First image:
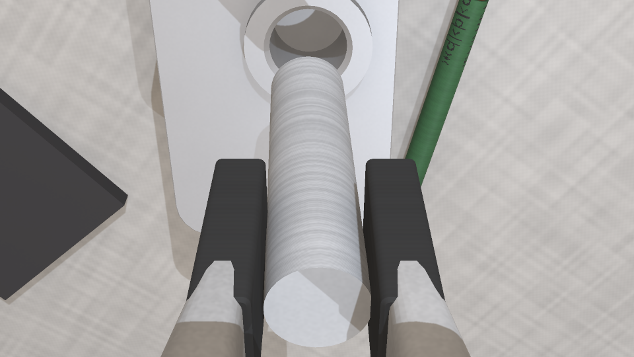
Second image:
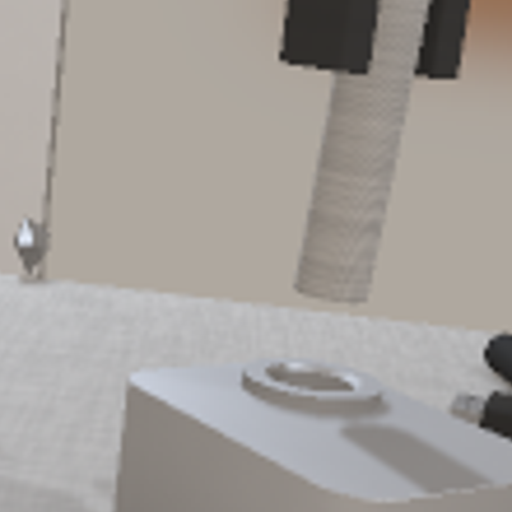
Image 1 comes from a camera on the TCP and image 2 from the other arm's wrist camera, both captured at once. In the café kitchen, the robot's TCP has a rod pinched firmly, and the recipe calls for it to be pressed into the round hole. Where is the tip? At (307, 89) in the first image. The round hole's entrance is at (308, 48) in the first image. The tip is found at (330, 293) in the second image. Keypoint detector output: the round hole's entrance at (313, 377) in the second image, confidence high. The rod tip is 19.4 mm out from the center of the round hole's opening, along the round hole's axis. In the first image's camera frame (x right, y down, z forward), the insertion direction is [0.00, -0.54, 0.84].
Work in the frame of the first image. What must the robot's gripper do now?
Shift the rod 1.6 mm nearer to the camera. Then guide it straight in.
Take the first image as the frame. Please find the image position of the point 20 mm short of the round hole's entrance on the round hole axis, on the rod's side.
(307, 84)
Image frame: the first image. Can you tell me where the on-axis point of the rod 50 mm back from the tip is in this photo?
(314, 230)
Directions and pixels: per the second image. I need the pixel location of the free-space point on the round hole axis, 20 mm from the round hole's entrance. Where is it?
(326, 289)
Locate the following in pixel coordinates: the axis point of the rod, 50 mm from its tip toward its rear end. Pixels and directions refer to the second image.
(377, 58)
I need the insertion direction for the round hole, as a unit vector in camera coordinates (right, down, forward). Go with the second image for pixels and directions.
[-0.10, 0.95, 0.30]
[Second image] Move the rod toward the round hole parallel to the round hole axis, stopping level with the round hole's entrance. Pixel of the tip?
(317, 379)
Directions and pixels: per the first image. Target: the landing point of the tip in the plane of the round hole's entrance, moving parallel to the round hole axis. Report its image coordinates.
(308, 54)
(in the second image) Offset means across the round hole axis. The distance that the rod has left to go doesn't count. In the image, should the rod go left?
Yes
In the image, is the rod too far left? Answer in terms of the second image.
No
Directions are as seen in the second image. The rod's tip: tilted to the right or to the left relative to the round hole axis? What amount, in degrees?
Left, 3°
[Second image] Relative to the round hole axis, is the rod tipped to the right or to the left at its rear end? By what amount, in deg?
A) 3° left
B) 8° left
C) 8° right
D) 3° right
D
